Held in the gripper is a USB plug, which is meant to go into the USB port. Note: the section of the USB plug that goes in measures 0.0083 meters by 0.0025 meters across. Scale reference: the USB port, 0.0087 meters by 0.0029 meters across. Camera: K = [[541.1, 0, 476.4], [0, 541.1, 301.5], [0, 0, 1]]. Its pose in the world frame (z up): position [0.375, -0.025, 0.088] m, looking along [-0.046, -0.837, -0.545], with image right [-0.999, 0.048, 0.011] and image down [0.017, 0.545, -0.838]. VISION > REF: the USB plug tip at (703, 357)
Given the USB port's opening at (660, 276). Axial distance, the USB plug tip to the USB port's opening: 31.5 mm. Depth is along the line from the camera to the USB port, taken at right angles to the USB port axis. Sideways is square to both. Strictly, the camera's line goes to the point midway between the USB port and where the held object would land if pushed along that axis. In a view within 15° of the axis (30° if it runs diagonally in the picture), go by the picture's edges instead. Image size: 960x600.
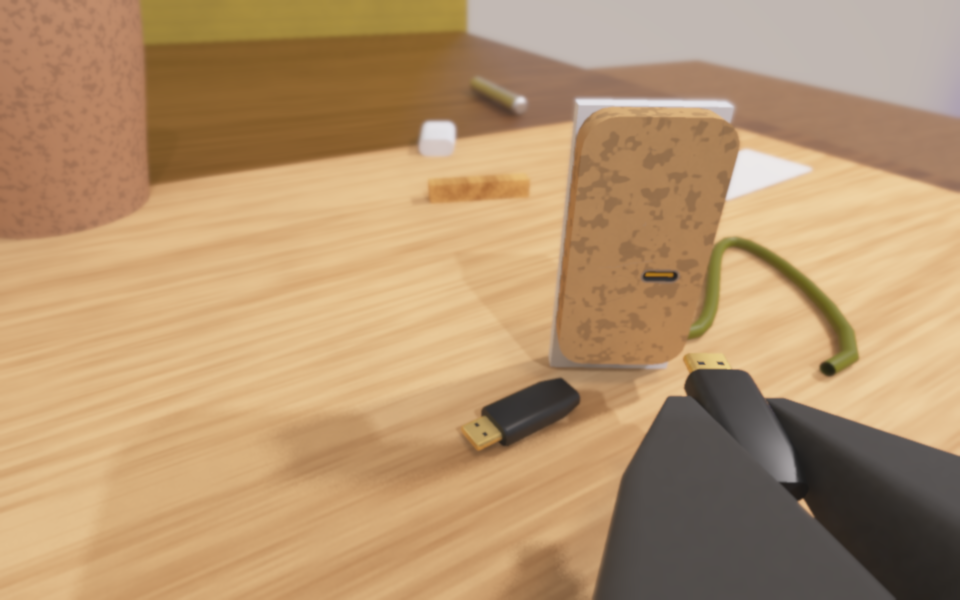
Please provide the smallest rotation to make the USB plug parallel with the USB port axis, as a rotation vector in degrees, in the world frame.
[0, 0, 0]
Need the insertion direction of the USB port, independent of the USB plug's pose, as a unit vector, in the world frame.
[-0.06, -1.00, 0.00]
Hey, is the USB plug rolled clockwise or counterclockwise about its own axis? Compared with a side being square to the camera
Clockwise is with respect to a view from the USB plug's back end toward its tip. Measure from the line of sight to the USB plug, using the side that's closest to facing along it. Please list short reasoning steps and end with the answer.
Across its tip, its midline runs from (682, 357) to (724, 357)
Square to the camera, that would run from (683, 365) to (723, 348)
So it's rolled about 33° clockwise
=> clockwise
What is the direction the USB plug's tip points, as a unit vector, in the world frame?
[-0.06, -1.00, 0.00]
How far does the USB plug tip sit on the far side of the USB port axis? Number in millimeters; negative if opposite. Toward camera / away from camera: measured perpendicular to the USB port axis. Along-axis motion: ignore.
0.1
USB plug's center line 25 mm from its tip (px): (756, 457)
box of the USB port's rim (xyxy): [642, 271, 678, 281]
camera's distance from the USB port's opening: 14.0 cm
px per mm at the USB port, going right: 4.3
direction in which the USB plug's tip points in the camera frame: [0.02, -0.55, 0.84]
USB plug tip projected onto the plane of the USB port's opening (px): (660, 276)
